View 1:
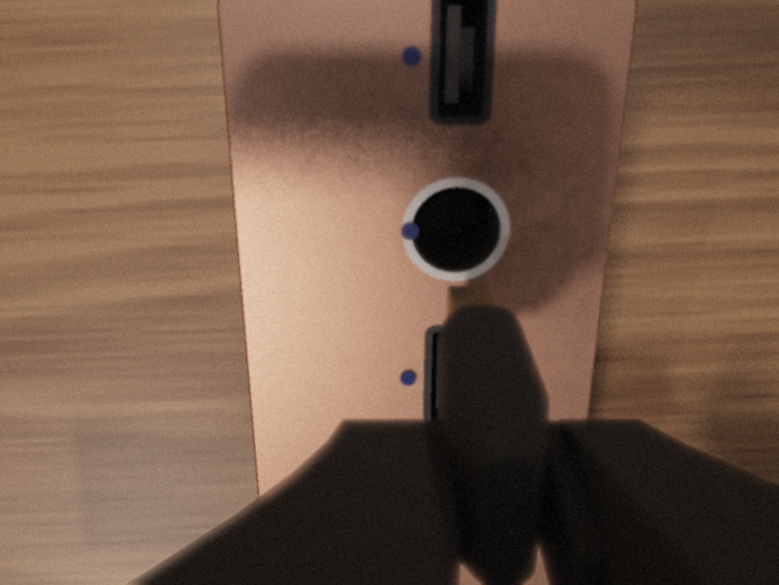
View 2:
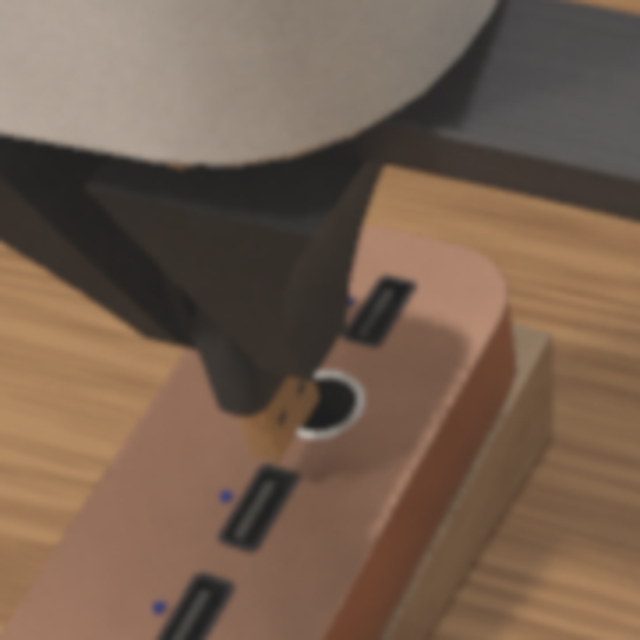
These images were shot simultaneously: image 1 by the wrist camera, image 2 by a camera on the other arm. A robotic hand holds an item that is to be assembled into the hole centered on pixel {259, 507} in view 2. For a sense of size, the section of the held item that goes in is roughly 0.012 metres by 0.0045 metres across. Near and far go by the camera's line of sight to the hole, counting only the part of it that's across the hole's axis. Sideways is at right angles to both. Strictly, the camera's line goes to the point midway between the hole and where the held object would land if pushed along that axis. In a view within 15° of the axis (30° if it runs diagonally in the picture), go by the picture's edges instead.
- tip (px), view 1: (466, 336)
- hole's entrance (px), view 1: (450, 377)
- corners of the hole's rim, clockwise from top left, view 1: (432, 331), (472, 331), (468, 420), (429, 420)
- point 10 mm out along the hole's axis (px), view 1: (457, 421)
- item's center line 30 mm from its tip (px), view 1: (503, 513)
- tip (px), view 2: (285, 426)
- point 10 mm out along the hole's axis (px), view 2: (242, 462)
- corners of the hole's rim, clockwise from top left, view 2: (264, 468), (295, 477), (253, 548), (222, 538)
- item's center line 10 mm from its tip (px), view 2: (270, 377)
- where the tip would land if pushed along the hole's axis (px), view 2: (295, 458)
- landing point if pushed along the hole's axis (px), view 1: (460, 310)
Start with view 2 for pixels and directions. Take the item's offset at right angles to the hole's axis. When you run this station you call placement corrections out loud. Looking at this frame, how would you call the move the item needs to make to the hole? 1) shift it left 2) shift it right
1
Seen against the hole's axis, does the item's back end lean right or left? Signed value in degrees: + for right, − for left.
0
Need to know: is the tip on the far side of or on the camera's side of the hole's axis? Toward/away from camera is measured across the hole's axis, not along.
far side
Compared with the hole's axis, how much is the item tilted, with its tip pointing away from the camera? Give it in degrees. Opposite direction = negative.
-1
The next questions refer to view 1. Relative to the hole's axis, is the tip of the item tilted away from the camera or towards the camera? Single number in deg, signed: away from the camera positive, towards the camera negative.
1
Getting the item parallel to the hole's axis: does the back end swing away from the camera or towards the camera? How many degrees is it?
away, 1°
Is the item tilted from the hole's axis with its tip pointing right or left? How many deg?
0°
